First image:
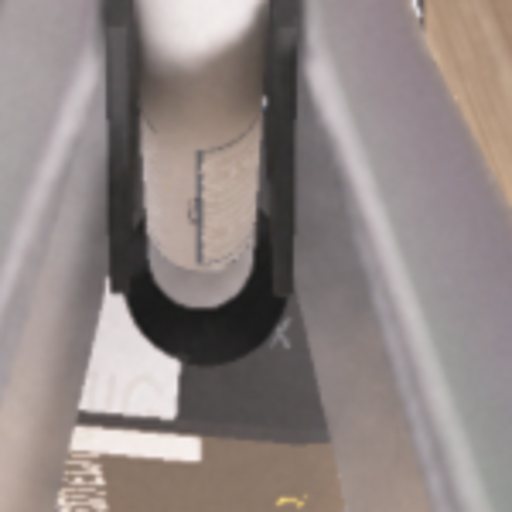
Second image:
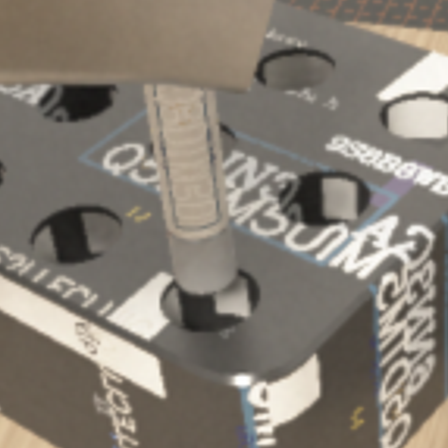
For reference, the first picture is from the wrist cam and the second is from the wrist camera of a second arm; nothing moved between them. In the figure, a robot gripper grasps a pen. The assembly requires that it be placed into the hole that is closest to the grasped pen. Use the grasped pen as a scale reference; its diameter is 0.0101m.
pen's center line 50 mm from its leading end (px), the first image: [201, 49]
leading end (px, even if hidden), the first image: [200, 255]
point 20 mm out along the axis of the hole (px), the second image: [195, 201]
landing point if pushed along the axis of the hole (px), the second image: [209, 294]
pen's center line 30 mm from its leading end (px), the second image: [184, 126]

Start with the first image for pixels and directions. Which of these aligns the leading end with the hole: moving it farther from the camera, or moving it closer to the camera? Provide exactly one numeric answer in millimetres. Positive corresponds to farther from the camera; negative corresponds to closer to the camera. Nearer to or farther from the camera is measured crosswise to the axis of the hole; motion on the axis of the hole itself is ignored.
-0.7

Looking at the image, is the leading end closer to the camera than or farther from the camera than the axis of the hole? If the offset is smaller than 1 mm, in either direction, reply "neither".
neither
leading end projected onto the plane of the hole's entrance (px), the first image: [200, 267]
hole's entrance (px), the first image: [206, 274]
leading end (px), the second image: [206, 277]
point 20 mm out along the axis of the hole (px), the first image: [206, 205]
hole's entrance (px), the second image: [209, 297]
